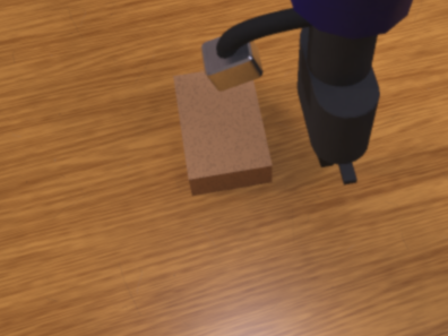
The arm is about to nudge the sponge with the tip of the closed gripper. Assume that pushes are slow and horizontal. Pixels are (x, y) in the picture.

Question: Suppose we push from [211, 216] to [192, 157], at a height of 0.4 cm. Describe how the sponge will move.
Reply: It slides, and turns clockwise by about 20° (seen from above).
